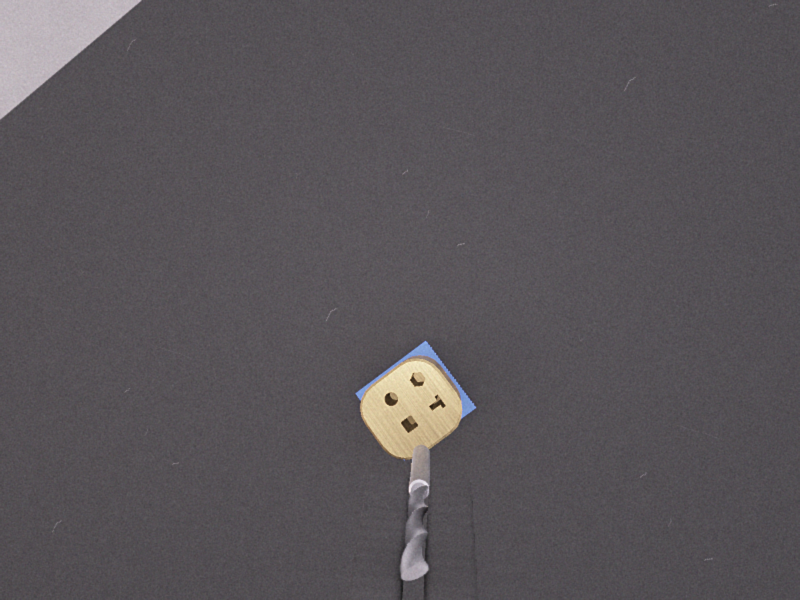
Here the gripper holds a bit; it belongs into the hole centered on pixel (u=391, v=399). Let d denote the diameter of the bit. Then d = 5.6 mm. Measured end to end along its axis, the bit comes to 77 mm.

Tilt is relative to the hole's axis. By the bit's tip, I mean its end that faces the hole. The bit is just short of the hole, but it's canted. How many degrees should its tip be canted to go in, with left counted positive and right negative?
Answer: -2°
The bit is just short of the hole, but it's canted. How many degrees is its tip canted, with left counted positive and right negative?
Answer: +2°
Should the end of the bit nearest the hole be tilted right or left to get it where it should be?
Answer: right
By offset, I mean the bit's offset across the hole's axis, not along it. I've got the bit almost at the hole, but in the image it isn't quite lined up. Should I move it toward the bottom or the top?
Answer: top
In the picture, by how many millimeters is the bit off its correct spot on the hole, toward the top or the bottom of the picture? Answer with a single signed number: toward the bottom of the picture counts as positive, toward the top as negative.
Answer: +12.0 mm
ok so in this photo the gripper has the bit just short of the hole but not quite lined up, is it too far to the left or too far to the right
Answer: too far to the right
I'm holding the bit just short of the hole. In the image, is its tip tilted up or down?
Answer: Up
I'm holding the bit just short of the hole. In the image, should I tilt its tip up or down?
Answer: Down
